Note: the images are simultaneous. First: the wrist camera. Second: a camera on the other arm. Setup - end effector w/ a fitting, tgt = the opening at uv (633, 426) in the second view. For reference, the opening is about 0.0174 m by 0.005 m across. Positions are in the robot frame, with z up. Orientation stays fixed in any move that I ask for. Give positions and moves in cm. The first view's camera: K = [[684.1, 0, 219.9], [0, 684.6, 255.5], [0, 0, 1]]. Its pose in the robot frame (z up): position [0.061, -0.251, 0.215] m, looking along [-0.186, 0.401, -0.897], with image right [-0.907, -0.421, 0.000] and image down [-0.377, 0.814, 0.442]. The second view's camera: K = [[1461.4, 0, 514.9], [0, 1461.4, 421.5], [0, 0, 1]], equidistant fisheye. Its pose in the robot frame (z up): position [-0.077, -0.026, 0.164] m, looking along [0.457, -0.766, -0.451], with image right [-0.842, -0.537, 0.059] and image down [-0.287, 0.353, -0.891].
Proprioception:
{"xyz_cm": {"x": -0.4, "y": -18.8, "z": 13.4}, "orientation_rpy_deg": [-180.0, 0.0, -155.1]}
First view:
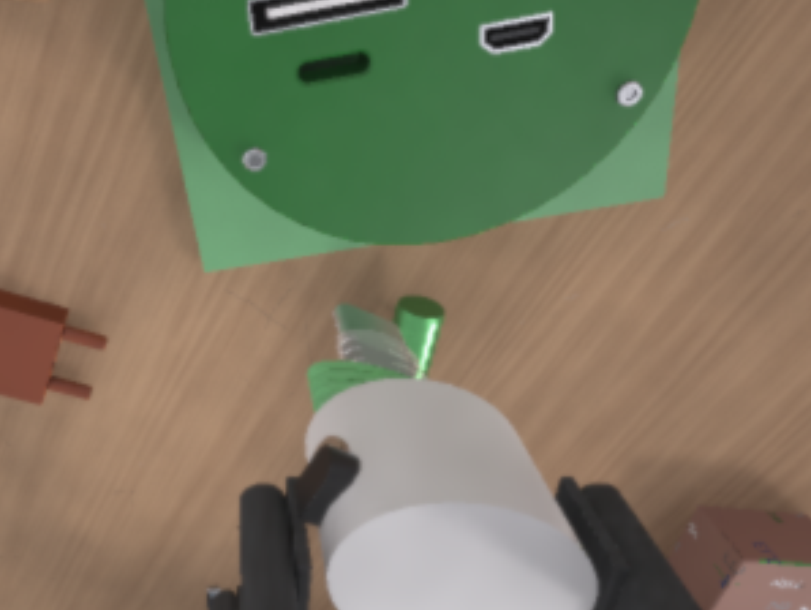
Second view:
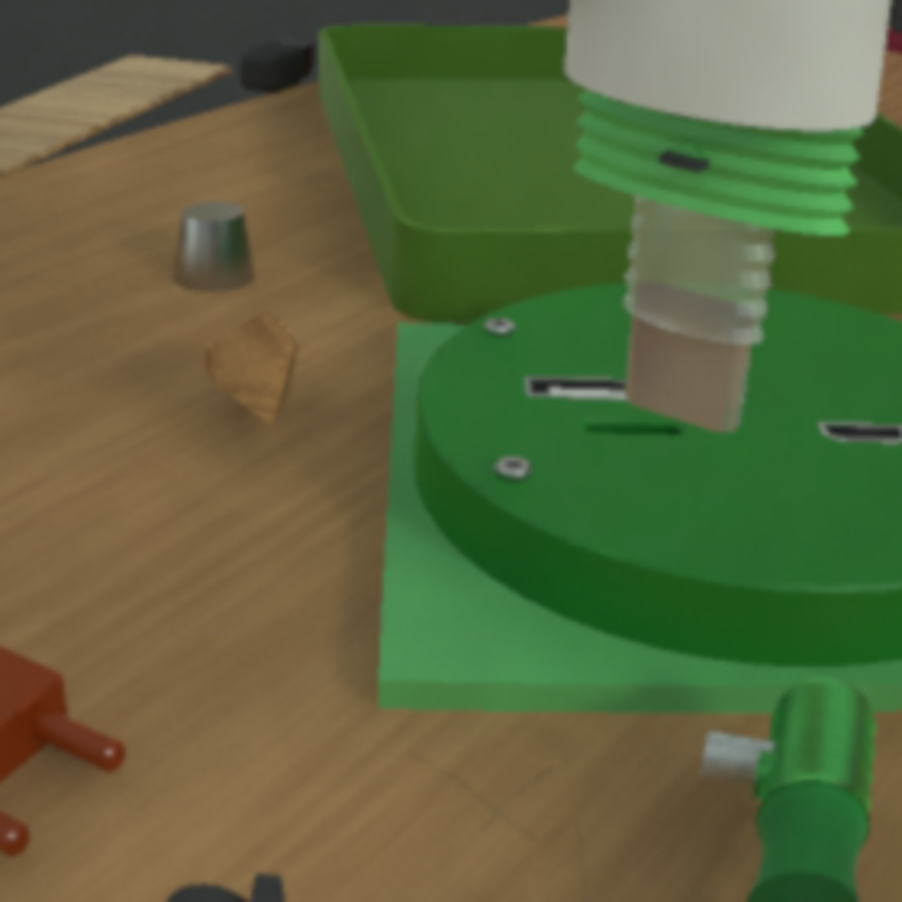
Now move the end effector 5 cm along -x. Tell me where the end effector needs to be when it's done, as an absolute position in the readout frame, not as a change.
{"x": -5.4, "y": -18.8, "z": 13.4}
